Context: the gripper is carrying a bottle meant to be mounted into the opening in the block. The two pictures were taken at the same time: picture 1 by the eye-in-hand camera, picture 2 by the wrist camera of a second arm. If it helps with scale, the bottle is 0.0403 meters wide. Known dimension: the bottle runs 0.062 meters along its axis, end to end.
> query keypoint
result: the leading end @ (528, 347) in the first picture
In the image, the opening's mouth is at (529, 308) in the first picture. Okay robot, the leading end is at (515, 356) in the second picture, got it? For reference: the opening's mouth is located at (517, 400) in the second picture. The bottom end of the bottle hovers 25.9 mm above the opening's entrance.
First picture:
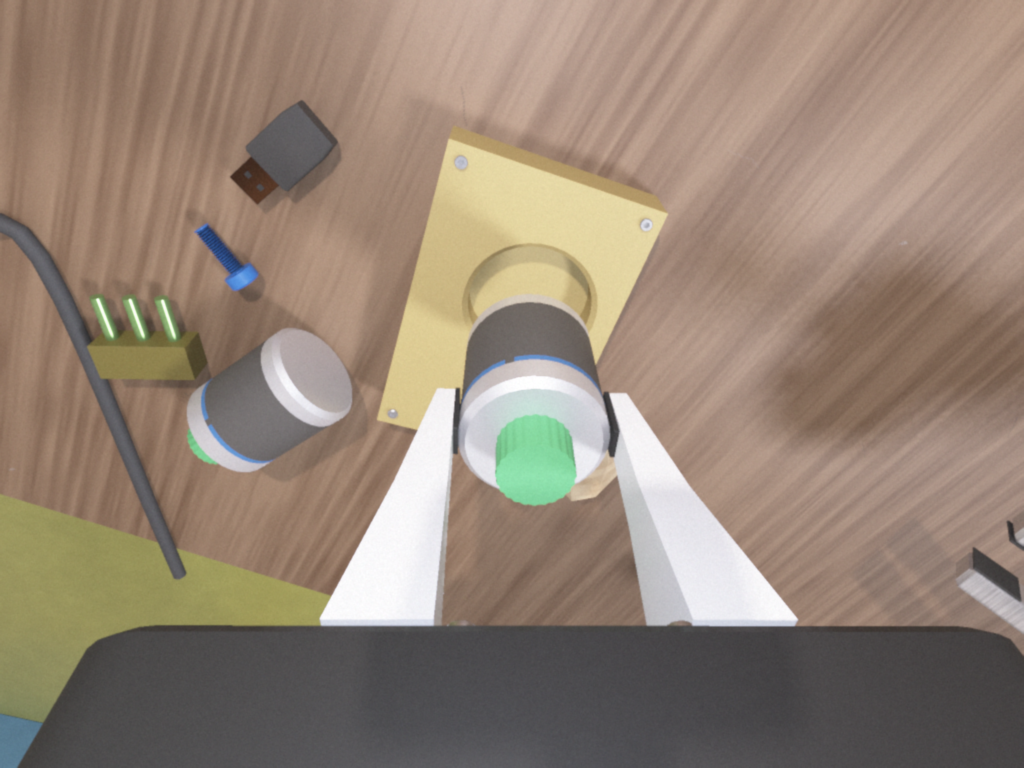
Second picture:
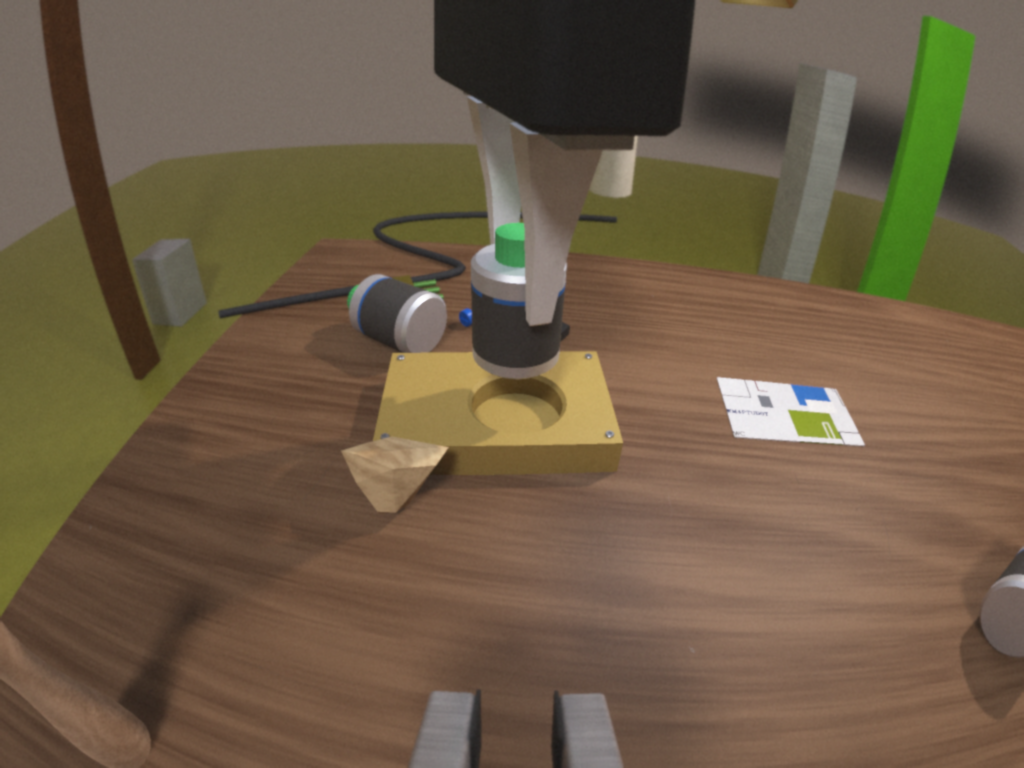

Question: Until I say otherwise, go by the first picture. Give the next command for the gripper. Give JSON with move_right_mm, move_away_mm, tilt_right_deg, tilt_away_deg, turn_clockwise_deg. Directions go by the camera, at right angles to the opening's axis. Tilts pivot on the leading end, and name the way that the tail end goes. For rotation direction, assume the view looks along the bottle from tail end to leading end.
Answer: {"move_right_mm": 1.3, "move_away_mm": -1.0, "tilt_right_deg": 0, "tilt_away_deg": 0, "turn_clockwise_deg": 0}
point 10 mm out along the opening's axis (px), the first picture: (530, 321)
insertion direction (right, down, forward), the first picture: [-0.02, -0.57, 0.82]
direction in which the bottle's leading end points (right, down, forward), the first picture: [-0.02, -0.57, 0.82]
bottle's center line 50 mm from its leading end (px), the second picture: (518, 257)
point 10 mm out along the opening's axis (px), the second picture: (517, 384)
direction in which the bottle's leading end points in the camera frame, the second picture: [-0.02, 0.79, 0.61]
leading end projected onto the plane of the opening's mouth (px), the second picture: (514, 399)
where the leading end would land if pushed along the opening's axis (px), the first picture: (526, 310)
